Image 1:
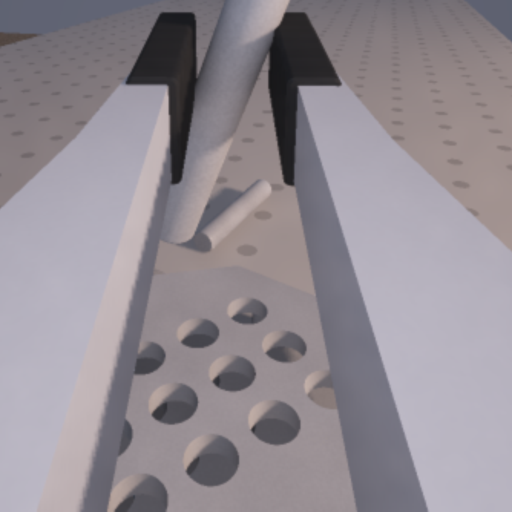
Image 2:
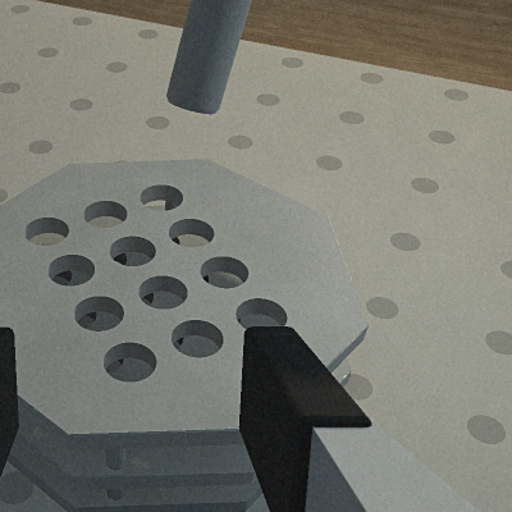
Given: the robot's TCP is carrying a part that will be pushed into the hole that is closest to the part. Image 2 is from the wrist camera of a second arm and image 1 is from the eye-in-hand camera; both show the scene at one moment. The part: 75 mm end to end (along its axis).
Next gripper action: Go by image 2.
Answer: Tilt the part's top 12 deg left and 19 deg towards the camera, pivoting on its tip. Shift the part 3.8 mm left and 0.9 mm towards the camera. Then slide it straight in.
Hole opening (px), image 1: (173, 402)
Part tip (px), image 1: (170, 227)
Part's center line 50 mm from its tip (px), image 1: (236, 54)
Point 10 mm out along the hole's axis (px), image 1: (172, 372)
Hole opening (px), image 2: (163, 292)
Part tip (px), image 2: (191, 106)
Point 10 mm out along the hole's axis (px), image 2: (164, 265)
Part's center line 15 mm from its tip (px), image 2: (211, 35)
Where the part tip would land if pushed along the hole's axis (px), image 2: (176, 290)
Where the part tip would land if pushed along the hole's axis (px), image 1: (176, 414)

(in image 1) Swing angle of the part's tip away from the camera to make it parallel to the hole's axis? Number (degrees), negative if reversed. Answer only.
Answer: -13

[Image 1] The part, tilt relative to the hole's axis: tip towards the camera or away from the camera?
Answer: Away
